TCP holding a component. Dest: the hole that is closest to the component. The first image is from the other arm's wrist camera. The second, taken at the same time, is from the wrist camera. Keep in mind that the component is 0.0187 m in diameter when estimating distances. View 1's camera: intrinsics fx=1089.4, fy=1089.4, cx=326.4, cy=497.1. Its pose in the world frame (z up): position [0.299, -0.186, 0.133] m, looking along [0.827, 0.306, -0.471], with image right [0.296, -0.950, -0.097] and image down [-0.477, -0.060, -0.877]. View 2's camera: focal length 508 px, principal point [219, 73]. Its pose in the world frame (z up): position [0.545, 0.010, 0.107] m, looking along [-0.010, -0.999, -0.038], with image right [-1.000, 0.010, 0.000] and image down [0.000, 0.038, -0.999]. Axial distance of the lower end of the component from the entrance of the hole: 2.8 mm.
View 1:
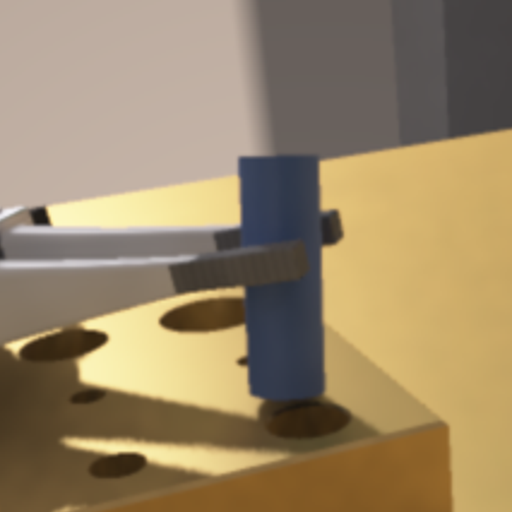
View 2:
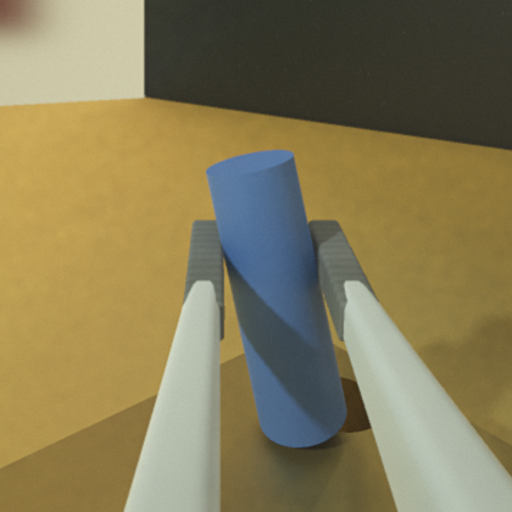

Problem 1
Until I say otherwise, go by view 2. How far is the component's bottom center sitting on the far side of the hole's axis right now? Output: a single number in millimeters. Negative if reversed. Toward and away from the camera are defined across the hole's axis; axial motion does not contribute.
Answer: -10.0
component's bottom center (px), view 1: [287, 391]
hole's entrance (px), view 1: [307, 419]
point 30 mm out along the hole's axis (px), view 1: [293, 296]
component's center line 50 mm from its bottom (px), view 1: [279, 176]
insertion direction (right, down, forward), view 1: [0.10, 0.88, 0.47]
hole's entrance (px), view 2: [337, 398]
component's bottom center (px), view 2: [302, 412]
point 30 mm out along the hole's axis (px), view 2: [338, 269]
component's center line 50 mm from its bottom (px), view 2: [253, 183]
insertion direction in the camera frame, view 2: [0.00, 1.00, 0.04]
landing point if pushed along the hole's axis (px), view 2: [302, 425]
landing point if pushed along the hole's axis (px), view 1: [288, 402]

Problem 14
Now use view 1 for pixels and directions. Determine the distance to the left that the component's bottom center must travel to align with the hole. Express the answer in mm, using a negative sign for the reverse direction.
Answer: -4.1

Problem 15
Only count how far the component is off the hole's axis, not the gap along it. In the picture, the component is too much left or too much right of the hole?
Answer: Too much left
